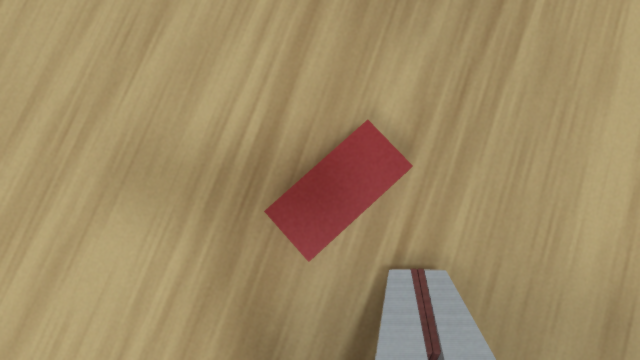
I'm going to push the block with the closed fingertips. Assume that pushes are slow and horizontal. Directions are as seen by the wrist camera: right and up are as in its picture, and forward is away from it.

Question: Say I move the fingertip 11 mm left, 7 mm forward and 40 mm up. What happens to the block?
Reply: It slides, and turns counterclockwise by about 35° (seen from above).

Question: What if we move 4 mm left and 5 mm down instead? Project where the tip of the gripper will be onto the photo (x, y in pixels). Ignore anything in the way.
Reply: (402, 288)

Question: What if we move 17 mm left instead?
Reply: (364, 274)
